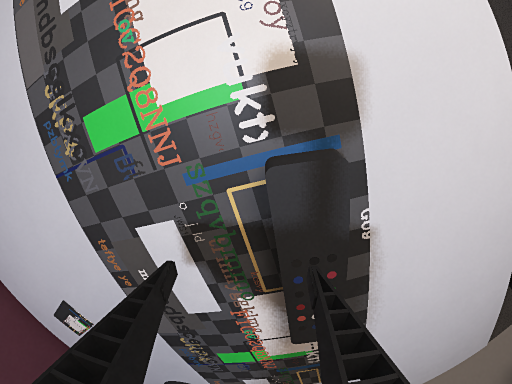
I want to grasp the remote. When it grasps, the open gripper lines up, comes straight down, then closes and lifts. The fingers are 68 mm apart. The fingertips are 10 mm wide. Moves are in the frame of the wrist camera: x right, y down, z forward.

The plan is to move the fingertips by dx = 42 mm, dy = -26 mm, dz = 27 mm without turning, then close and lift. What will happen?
It's held firmly, and lifts cleanly.

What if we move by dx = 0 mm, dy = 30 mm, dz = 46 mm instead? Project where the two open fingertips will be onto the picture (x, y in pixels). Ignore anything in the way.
(198, 287) and (292, 291)

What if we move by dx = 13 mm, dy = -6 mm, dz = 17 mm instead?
(206, 250) and (323, 252)
